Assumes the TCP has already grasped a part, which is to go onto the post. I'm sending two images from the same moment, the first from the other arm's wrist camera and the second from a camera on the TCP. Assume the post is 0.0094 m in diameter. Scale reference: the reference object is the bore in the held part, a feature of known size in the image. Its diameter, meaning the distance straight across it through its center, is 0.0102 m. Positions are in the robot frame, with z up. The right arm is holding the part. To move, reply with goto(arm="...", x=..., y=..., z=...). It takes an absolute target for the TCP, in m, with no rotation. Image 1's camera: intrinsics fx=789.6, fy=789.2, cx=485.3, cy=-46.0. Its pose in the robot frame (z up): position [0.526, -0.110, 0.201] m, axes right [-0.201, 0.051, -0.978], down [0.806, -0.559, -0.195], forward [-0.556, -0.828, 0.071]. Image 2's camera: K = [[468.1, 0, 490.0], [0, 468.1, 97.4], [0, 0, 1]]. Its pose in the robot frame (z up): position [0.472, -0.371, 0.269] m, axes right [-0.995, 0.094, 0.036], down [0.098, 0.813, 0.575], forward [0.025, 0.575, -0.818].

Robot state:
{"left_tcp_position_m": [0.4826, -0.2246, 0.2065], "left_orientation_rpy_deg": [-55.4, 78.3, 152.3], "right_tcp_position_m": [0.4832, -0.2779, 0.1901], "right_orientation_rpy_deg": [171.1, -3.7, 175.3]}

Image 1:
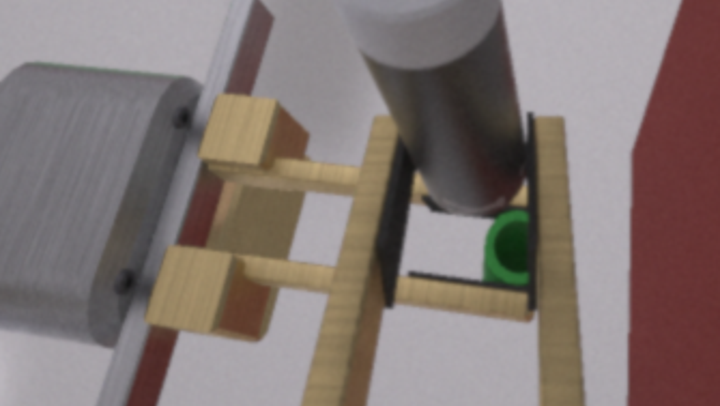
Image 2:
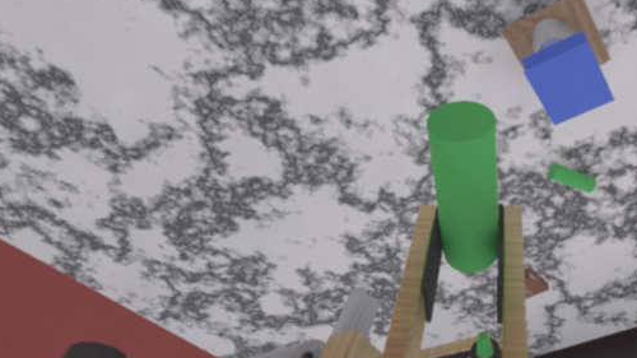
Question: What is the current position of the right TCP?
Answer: [0.4832, -0.2779, 0.1901]
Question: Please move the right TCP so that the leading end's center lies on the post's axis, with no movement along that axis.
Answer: goto(arm="right", x=0.4833, y=-0.2785, z=0.1937)
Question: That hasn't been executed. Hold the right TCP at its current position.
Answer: goto(arm="right", x=0.4832, y=-0.2779, z=0.1901)
